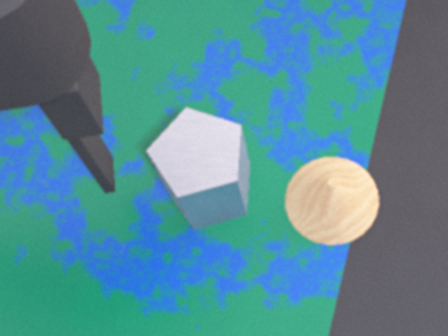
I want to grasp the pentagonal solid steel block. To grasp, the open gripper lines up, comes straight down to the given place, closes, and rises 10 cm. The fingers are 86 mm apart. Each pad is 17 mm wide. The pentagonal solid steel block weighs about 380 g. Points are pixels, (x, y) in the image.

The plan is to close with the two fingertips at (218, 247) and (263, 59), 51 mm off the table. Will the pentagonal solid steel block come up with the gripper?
No
